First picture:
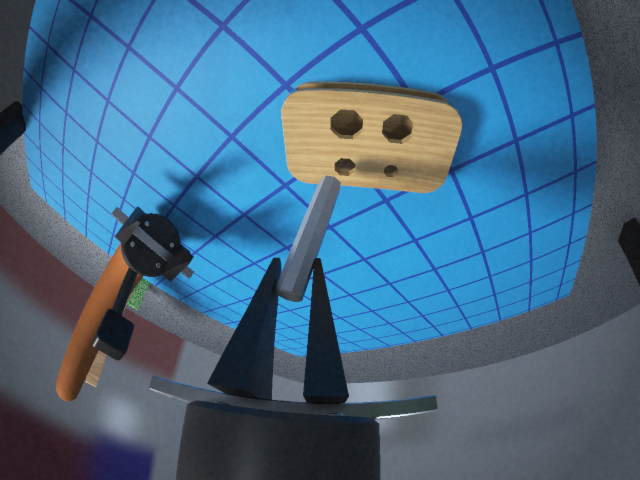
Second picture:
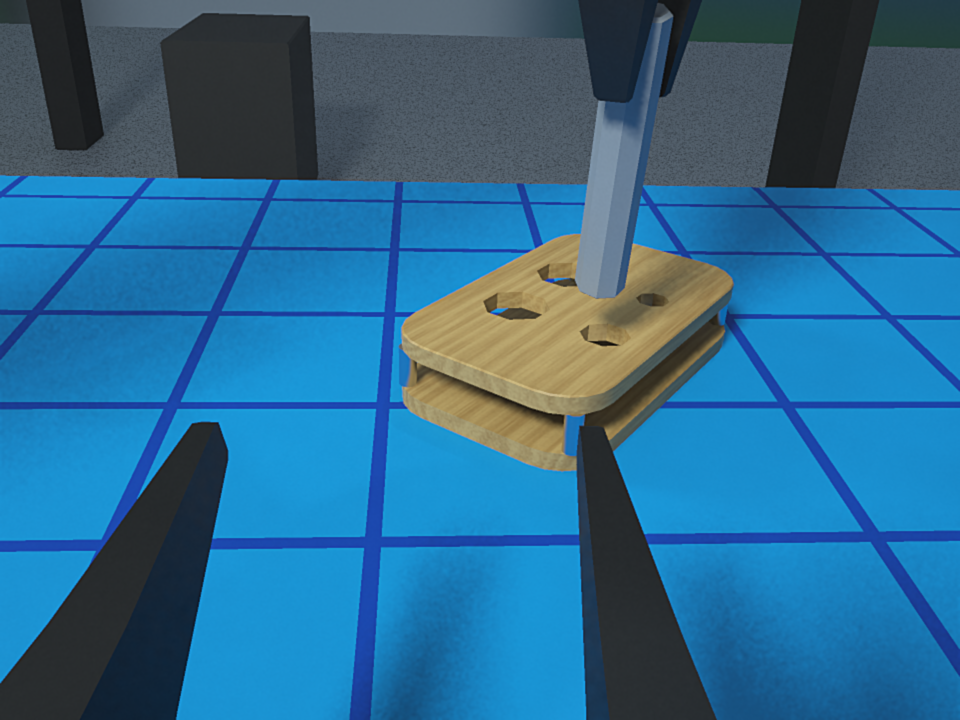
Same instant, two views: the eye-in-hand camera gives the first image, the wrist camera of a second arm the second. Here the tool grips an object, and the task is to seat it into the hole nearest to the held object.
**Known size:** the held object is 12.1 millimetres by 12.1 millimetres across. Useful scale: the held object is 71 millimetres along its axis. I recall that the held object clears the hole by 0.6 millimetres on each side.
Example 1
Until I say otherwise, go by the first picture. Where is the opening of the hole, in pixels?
(345, 167)
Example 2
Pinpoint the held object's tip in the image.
(330, 182)
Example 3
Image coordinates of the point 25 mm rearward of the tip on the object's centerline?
(318, 215)
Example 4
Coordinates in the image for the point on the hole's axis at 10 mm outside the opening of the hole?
(344, 176)
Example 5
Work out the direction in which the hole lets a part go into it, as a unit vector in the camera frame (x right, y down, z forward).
[0.12, -0.76, 0.64]
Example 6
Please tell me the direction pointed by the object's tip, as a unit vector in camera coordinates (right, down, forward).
[0.28, -0.81, 0.51]
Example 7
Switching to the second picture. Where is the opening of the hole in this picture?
(605, 334)
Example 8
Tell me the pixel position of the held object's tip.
(599, 286)
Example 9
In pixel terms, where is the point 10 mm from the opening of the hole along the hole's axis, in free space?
(608, 301)
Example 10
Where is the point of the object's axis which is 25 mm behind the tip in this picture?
(612, 202)
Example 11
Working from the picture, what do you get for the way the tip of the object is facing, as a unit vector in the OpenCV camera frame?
[-0.04, 0.76, 0.65]
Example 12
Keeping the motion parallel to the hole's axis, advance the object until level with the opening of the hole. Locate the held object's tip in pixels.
(593, 344)
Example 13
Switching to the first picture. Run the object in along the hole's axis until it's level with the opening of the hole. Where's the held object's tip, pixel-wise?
(333, 166)
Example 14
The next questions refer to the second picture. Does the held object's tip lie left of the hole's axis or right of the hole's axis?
left
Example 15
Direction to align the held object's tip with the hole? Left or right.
right
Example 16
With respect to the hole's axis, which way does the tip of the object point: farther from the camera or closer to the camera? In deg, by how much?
11.8° farther
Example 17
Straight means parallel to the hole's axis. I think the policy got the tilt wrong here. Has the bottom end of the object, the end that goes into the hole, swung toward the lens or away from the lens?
away
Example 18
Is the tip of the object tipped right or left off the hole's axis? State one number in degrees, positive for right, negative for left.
-2.3
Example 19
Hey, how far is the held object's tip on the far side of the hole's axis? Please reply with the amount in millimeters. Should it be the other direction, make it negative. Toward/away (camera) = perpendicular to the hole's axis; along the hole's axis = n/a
-6.7
